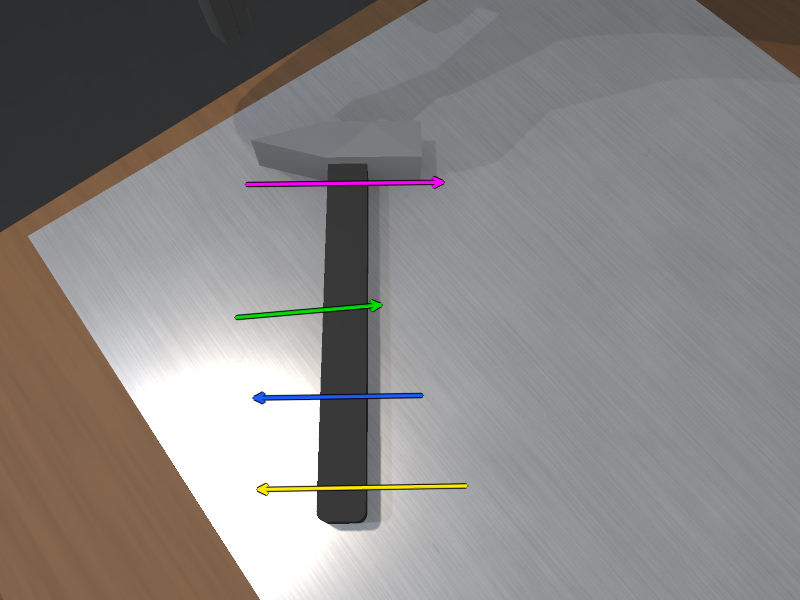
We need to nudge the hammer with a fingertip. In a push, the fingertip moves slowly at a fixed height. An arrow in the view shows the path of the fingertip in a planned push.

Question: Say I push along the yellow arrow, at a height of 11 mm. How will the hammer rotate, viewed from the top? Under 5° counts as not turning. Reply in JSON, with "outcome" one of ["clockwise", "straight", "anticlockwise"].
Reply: {"outcome": "clockwise"}
